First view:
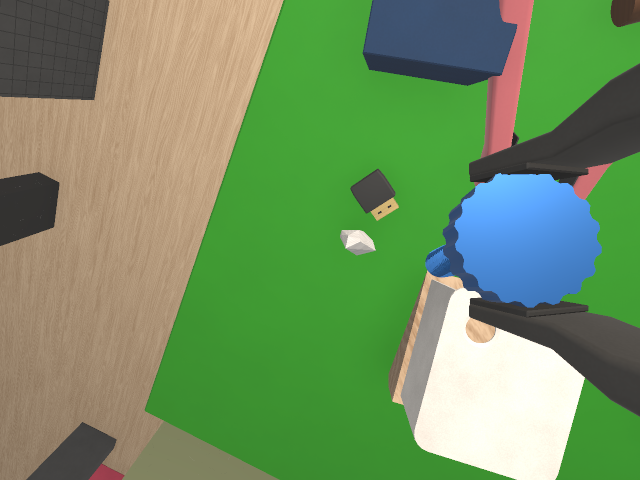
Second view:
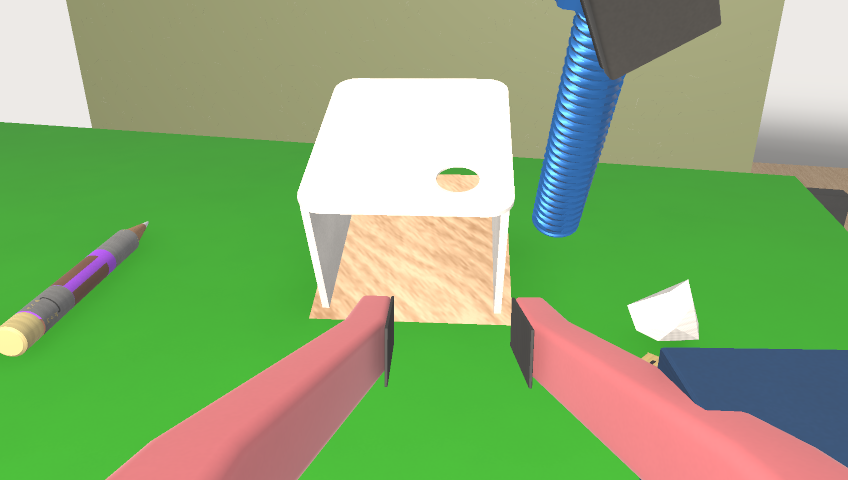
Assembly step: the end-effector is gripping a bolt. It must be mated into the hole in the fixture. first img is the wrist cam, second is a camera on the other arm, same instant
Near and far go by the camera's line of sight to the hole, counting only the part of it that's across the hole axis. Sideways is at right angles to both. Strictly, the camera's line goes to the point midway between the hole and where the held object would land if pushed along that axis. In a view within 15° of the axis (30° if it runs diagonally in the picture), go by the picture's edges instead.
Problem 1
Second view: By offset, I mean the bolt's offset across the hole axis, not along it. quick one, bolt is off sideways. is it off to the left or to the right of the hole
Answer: to the right

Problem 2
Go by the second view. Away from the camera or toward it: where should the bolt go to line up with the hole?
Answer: Away from it

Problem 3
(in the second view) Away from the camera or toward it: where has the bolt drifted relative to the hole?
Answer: Toward it

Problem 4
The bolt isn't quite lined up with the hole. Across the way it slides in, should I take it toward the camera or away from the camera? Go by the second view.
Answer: away

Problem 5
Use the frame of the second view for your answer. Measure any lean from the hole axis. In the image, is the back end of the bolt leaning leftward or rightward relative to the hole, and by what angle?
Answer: Rightward, 3°

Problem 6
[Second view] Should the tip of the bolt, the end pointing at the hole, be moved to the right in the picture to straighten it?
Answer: Yes

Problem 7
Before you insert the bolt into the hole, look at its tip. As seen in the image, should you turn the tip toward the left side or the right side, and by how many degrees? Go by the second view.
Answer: The right side, 3 degrees

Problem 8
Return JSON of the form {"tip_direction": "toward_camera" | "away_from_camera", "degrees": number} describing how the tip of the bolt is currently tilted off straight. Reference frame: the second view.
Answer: {"tip_direction": "away_from_camera", "degrees": 7}

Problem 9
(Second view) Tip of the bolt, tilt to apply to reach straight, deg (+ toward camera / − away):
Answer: 7°

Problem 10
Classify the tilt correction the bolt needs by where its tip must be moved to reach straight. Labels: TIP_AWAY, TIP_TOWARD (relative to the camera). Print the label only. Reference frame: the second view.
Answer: TIP_TOWARD
